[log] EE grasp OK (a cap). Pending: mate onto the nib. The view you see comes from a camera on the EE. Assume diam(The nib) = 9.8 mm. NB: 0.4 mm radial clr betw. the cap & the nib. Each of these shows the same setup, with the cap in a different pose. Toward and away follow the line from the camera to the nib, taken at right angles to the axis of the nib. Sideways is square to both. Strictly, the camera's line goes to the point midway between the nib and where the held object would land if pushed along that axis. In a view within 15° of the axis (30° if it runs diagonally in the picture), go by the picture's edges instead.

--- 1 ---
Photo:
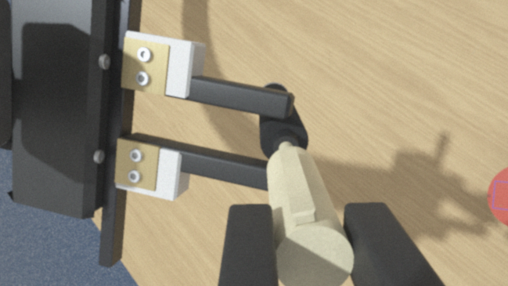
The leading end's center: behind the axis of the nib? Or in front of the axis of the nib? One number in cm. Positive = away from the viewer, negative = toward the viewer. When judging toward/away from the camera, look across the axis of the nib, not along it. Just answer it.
0.00
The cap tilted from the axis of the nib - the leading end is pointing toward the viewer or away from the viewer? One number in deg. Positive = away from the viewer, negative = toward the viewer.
0
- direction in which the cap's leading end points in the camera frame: [-0.01, -0.35, 0.94]

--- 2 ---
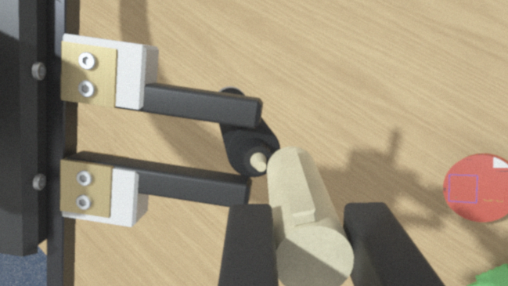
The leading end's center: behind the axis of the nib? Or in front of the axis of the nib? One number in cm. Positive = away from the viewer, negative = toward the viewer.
0.50
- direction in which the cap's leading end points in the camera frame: [-0.01, -0.35, 0.94]

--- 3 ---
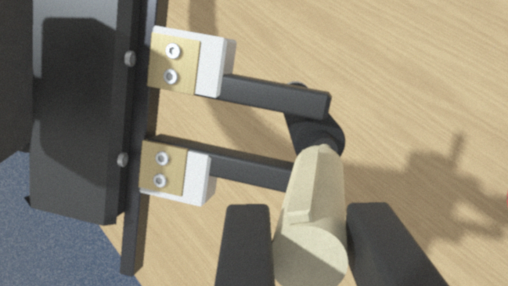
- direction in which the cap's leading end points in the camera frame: [0.17, -0.35, 0.92]

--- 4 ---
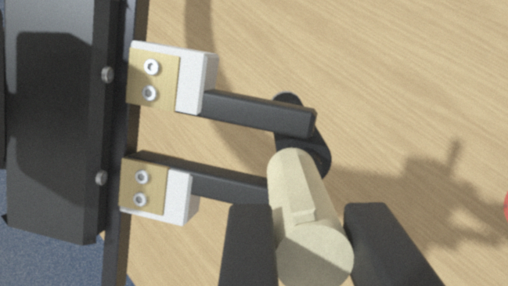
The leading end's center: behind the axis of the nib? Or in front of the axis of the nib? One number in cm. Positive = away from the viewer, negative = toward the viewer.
-0.39
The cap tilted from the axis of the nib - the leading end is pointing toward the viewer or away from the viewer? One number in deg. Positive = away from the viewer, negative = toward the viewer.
1
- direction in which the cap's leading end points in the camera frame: [-0.01, -0.33, 0.94]

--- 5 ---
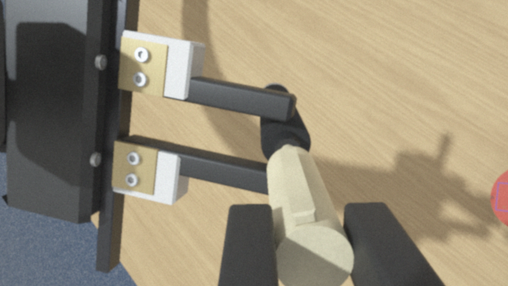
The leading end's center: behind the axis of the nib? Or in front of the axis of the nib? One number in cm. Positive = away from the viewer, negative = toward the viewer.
0.01
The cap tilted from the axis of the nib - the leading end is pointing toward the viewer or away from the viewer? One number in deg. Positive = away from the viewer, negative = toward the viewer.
0
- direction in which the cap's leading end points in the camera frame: [-0.01, -0.35, 0.94]

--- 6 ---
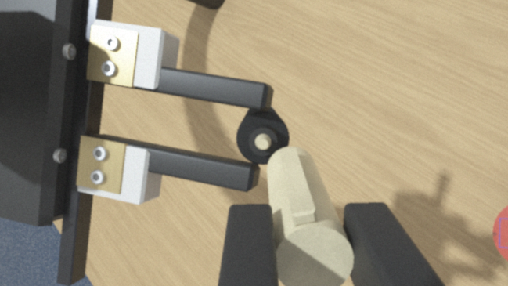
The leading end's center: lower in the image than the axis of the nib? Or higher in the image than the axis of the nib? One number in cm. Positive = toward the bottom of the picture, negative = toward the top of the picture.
0.71
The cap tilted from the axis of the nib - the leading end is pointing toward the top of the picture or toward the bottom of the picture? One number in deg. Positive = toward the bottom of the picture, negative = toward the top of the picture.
-8
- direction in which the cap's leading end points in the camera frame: [-0.01, -0.35, 0.94]

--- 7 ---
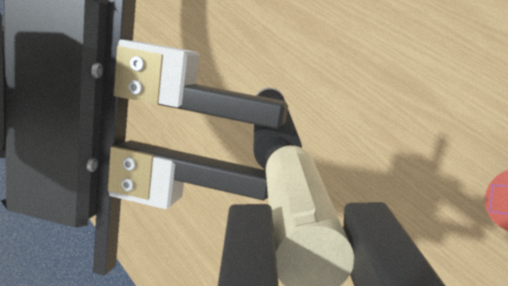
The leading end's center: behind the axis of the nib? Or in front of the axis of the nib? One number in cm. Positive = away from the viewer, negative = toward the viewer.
-0.24
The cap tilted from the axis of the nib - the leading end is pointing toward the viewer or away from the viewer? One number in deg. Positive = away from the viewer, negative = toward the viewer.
0
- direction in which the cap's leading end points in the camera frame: [-0.01, -0.35, 0.94]

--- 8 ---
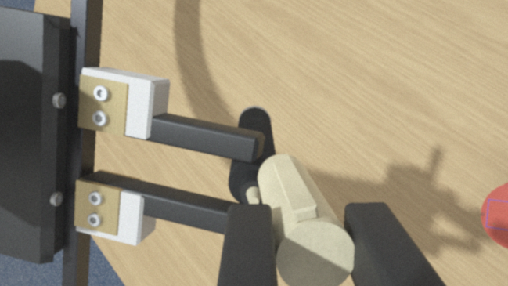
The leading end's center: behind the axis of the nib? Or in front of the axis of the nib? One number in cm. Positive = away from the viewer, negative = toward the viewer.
-0.79
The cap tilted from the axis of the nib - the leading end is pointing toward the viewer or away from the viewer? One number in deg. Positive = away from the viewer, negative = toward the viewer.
3
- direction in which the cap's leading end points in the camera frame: [-0.06, -0.29, 0.95]
